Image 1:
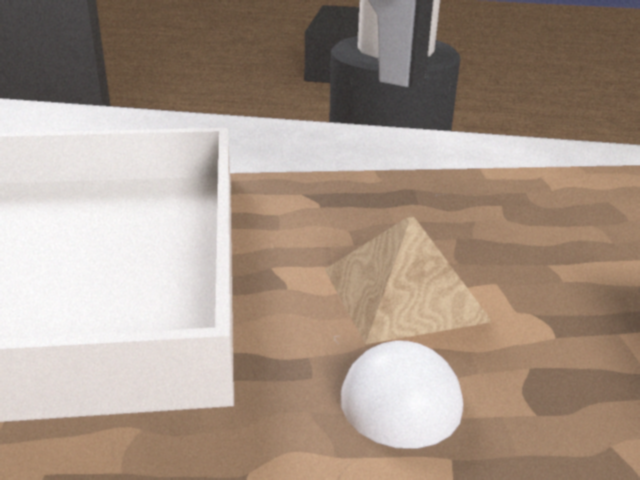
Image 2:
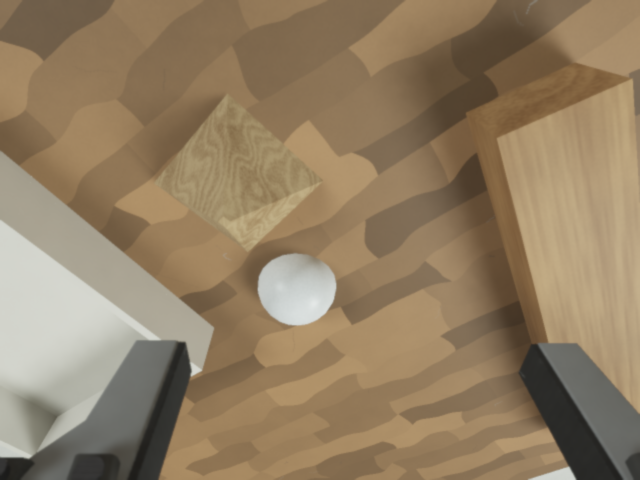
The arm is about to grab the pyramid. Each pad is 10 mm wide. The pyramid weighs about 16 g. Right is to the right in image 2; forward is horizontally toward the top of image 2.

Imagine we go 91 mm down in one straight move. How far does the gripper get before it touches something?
About 52 mm
